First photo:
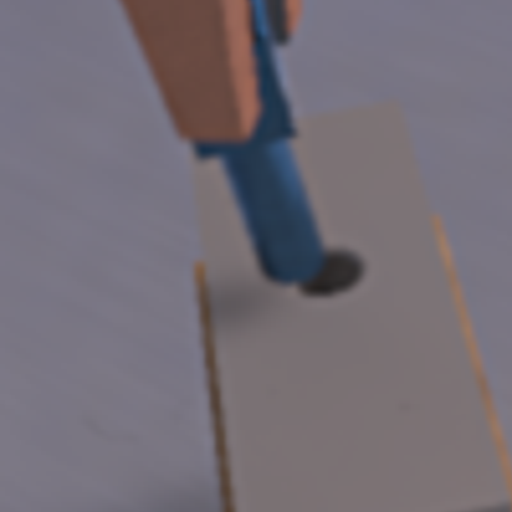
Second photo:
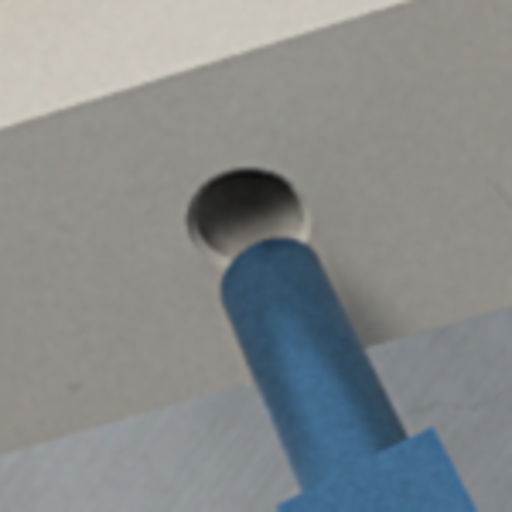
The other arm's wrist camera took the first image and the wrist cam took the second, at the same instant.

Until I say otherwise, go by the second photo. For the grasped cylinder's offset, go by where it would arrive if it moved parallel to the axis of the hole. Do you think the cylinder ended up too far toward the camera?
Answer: No
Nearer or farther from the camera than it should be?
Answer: farther
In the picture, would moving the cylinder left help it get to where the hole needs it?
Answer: Yes
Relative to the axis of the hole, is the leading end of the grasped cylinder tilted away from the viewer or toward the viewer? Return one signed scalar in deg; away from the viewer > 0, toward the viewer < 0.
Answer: 1
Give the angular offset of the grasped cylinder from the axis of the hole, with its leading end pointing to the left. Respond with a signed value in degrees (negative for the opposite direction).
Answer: 16
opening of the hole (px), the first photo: [325, 271]
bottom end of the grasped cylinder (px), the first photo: [292, 257]
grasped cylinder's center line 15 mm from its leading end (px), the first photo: [263, 175]
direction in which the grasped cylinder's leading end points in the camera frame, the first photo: [0.12, 0.59, 0.80]
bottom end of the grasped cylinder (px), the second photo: [271, 283]
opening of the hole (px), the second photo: [248, 221]
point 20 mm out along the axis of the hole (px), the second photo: [240, 400]
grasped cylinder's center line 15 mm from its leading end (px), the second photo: [331, 414]
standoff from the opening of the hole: 3.4 mm
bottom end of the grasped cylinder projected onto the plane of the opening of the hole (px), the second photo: [272, 255]
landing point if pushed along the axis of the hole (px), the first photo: [296, 280]
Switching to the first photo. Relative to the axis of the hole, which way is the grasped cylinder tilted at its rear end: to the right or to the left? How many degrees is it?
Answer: 5° left
